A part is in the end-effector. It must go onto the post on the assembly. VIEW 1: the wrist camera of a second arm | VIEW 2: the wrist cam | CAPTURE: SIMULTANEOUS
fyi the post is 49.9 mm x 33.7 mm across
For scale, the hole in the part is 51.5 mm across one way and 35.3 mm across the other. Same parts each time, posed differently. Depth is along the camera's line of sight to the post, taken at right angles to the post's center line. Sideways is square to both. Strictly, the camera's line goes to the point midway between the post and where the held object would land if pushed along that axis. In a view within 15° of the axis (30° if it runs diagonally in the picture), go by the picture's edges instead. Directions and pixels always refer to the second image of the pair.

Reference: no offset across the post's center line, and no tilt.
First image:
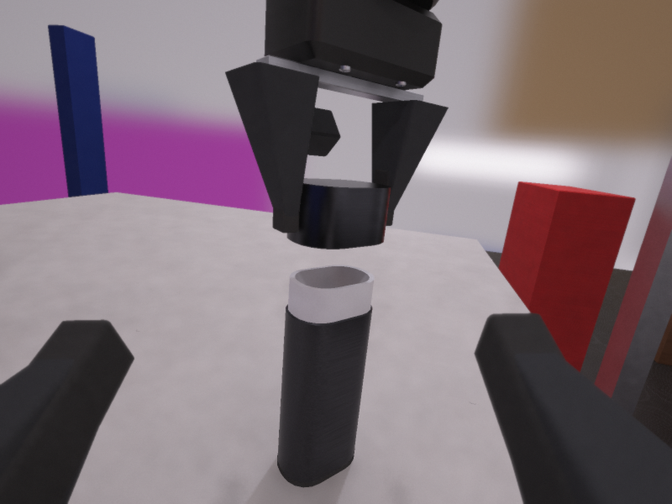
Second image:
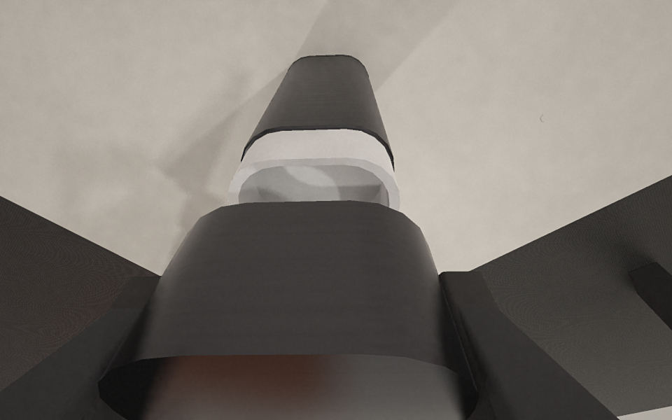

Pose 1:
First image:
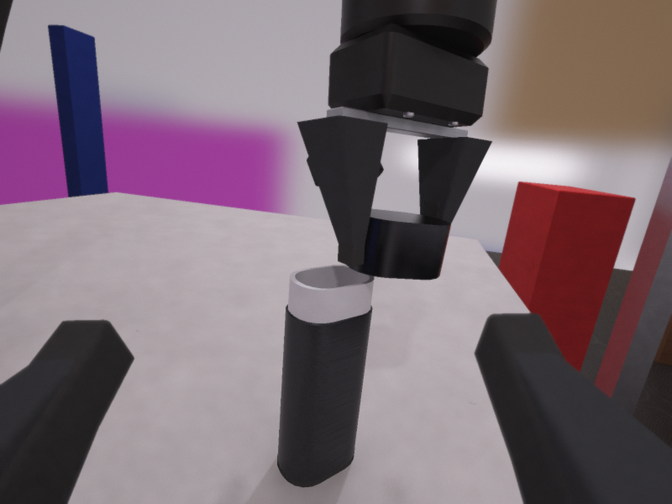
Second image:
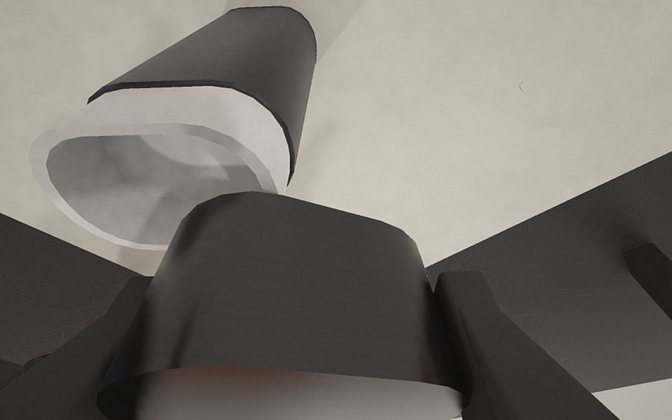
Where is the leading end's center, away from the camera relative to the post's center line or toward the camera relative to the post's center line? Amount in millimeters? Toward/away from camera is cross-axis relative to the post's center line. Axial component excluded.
away, 1 mm
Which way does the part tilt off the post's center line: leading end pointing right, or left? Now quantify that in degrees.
left, 3°
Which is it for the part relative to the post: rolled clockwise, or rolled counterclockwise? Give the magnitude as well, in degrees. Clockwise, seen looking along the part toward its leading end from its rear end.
clockwise, 23°
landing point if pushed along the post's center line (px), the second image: (306, 245)
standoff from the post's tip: 7 mm

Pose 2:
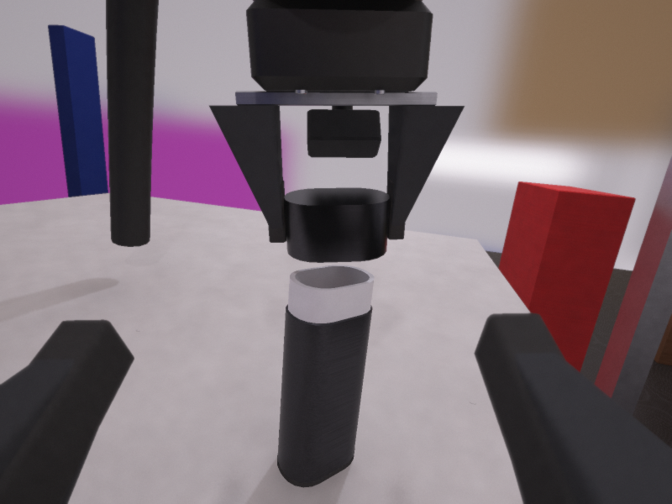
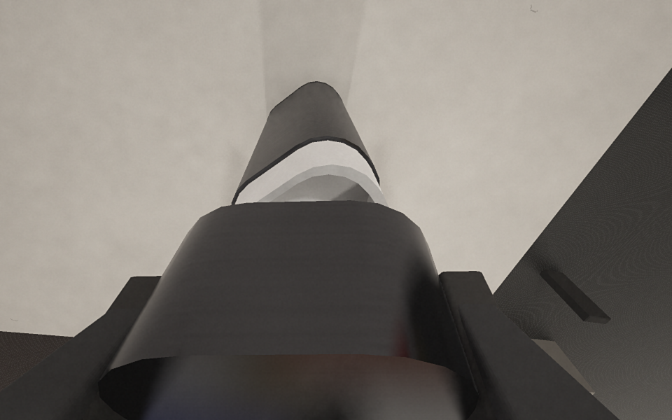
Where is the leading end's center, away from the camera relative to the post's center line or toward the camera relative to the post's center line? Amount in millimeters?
toward, 3 mm
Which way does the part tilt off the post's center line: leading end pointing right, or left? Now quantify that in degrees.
right, 5°
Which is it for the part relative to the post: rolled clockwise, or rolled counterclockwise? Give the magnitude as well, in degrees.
clockwise, 32°
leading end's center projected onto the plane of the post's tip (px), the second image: (308, 229)
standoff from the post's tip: 16 mm

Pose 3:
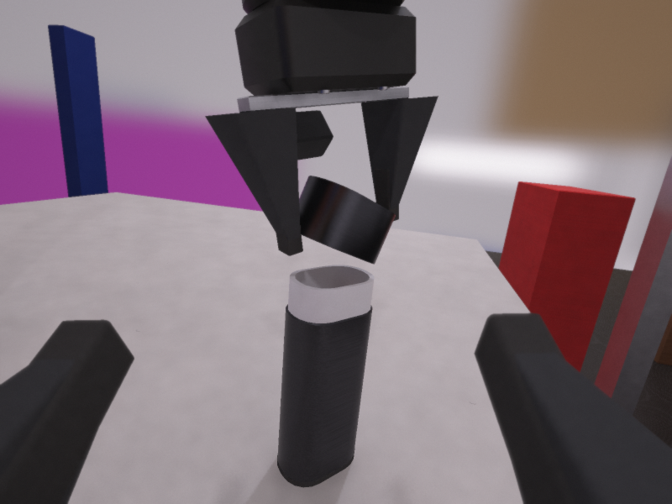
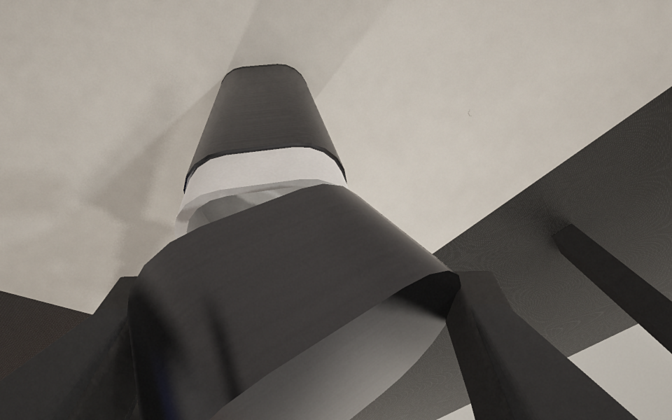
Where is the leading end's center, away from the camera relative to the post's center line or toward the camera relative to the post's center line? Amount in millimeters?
toward, 3 mm
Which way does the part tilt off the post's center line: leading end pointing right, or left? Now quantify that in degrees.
left, 22°
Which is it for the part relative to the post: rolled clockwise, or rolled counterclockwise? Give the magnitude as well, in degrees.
0°
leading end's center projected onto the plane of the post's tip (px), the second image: (269, 226)
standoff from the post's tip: 17 mm

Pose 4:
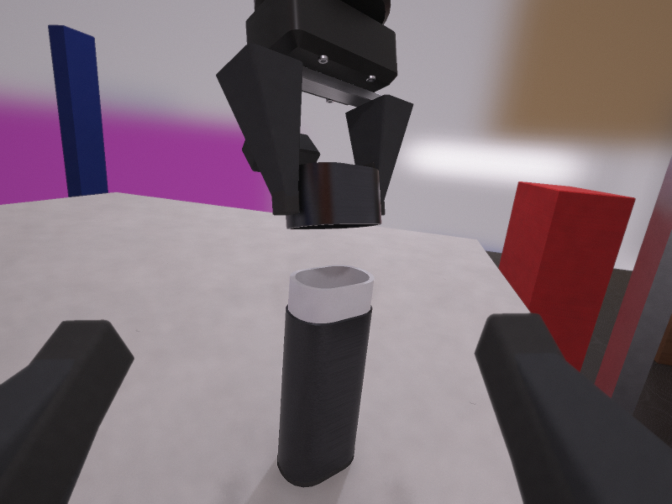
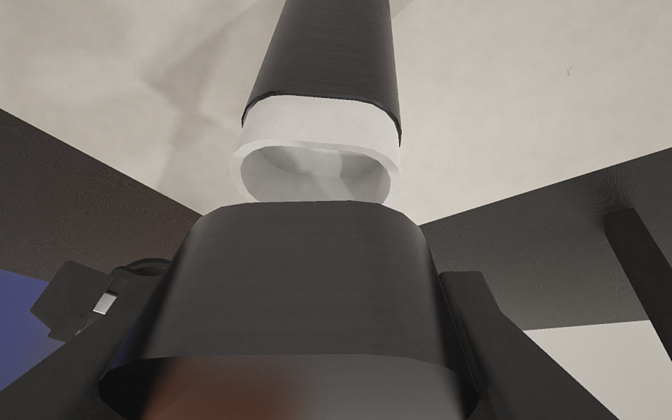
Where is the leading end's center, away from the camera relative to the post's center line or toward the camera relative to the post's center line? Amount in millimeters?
toward, 3 mm
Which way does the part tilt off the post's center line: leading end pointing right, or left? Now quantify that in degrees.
left, 1°
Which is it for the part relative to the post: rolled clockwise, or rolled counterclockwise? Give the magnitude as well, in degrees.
counterclockwise, 5°
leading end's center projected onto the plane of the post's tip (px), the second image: (319, 178)
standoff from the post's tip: 28 mm

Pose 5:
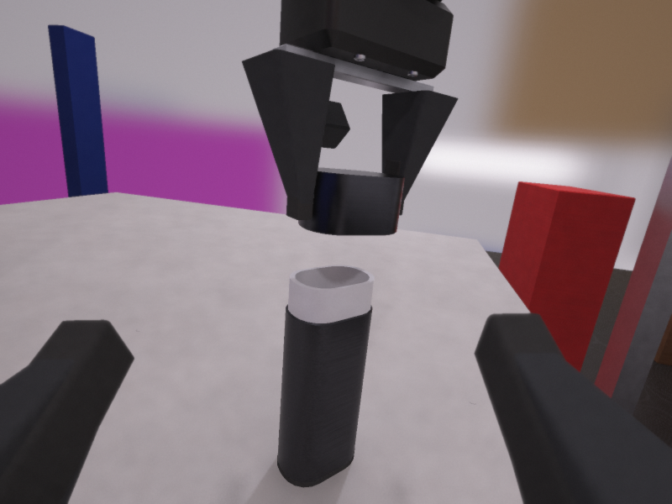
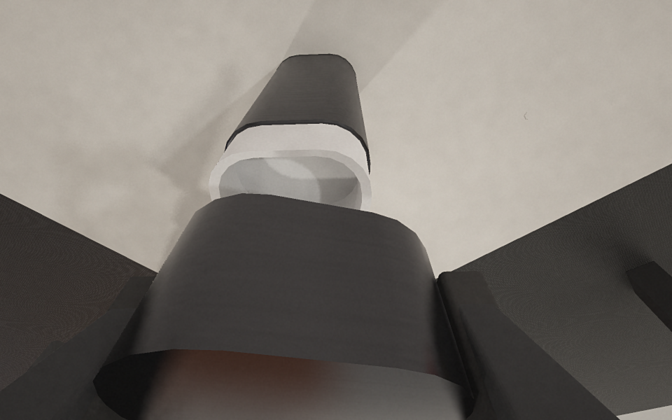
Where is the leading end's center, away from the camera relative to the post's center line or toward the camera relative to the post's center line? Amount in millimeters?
toward, 2 mm
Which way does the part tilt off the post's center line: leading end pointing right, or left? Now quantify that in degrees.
0°
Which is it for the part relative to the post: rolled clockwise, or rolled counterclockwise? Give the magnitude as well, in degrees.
clockwise, 14°
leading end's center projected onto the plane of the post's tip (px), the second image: (315, 198)
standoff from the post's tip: 28 mm
